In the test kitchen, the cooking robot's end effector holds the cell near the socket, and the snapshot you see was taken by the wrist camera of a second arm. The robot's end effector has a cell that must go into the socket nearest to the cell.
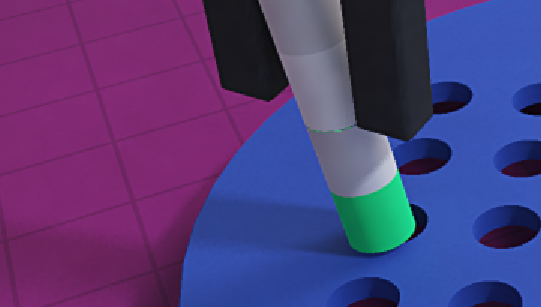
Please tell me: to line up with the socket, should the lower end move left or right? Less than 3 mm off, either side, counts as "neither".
neither
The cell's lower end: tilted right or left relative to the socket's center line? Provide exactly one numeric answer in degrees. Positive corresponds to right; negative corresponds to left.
5
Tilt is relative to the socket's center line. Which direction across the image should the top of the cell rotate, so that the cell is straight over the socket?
Right
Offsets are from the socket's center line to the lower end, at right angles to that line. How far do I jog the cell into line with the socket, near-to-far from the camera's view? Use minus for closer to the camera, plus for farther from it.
+2.8 mm
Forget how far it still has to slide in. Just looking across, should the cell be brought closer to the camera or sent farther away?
farther away
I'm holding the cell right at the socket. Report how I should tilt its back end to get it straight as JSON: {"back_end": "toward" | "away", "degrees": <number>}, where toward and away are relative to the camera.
{"back_end": "toward", "degrees": 4}
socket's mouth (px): (393, 223)
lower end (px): (382, 233)
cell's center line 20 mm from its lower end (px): (344, 126)
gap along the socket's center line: 0.7 mm
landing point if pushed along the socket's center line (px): (383, 236)
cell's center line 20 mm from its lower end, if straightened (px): (357, 127)
